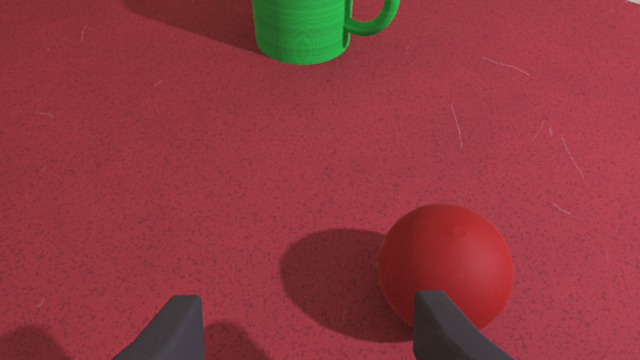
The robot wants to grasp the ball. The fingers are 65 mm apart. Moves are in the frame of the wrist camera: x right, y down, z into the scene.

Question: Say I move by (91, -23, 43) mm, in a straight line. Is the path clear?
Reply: No
